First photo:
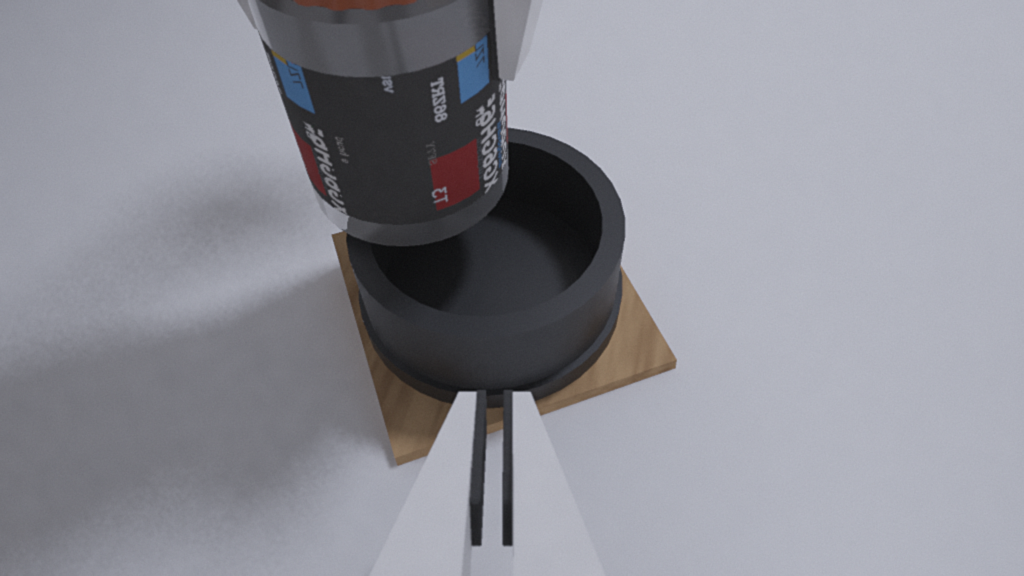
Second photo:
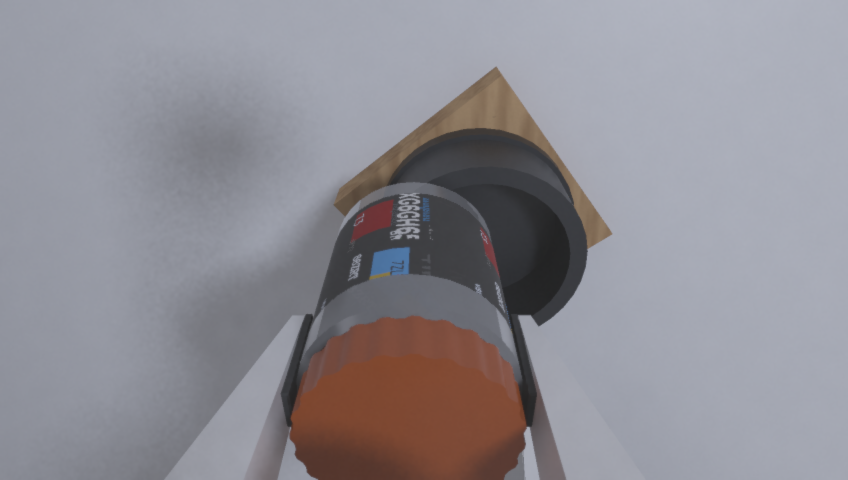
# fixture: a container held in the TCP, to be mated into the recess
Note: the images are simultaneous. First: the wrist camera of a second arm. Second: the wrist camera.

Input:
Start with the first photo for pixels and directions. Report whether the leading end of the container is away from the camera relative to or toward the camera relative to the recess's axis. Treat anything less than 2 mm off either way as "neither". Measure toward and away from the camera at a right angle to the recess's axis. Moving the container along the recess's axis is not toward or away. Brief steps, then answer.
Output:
The first photo: leading end at x=412, y=176, recess at x=485, y=219
The second photo: leading end at x=414, y=250, recess at x=481, y=263
Let g be the gap along the axis, d the offset away from the first photo's camera, and s the offset to the right in the first photo
s ≈ -19.3 mm
In the first photo it looks 14.4 mm out along the axis: 0.67 g + 0.74 d + 0.05 s = 14.4
In the second photo it looks -8.6 mm out along the axis: 0.56 g - 0.8 d - 0.23 s = -8.6
Solving: g = 2.8 mm, d = 18.2 mm
So: Away
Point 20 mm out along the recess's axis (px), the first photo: x=481, y=168
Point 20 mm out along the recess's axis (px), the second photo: x=486, y=295
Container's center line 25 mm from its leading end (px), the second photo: x=413, y=290
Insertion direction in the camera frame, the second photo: [0.01, -0.51, 0.86]
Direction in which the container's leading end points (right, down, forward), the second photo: [0.00, -0.51, 0.86]
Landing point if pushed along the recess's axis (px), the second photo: x=414, y=246
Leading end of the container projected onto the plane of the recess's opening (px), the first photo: x=413, y=182

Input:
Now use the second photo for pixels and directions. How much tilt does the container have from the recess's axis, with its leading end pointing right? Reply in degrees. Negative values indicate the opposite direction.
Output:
-1
